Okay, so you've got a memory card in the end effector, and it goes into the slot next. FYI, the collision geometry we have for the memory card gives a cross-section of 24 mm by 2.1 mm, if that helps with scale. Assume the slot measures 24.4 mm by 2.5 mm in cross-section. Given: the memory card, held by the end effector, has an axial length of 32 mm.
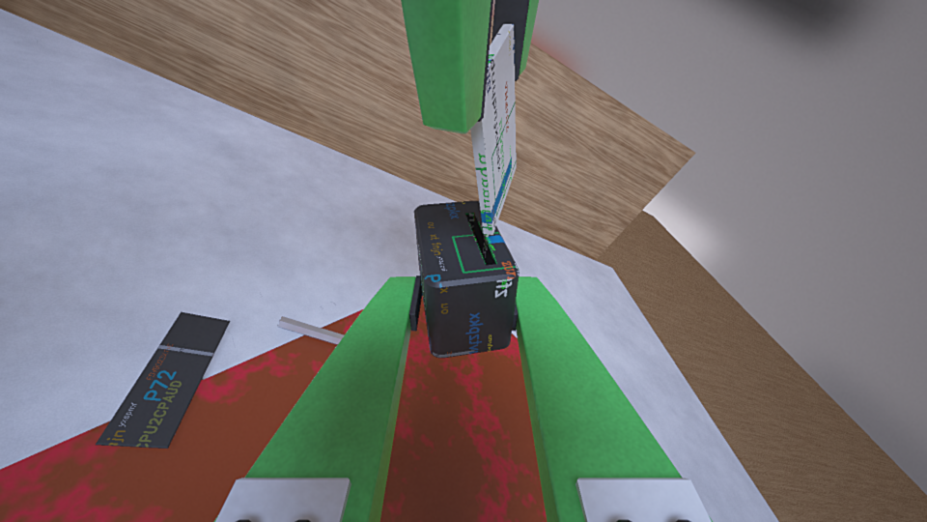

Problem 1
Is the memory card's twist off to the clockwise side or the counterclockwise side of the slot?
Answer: clockwise
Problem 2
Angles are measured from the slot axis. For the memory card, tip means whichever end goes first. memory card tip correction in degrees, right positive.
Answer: -7
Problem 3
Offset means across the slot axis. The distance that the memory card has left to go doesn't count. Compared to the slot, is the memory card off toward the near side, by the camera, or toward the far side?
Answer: Toward the far side, 2.1 mm.
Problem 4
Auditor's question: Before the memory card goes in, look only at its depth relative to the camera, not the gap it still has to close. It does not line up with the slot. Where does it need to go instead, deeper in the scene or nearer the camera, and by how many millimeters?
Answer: Nearer the camera, 2.1 mm
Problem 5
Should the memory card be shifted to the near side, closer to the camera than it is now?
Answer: Yes
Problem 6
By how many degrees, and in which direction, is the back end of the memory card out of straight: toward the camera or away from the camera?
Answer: 15°, toward the camera
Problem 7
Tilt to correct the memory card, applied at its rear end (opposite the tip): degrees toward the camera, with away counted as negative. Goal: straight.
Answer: -15°
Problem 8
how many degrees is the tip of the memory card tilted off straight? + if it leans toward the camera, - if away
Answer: -15°
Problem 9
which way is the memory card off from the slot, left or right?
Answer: right
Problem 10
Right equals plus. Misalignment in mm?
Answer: 4.8 mm
